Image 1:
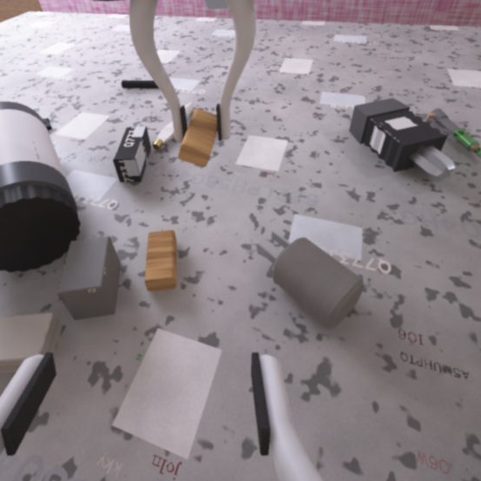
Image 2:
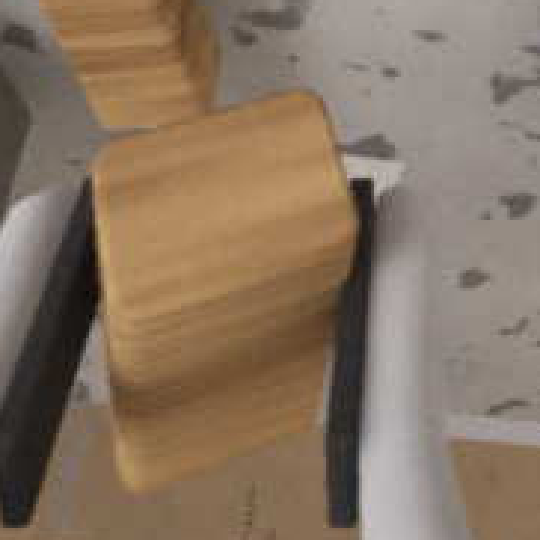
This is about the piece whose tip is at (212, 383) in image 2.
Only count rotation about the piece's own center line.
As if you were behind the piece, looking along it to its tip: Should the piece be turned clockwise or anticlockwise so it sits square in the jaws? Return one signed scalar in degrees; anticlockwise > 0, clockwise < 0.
-20.4
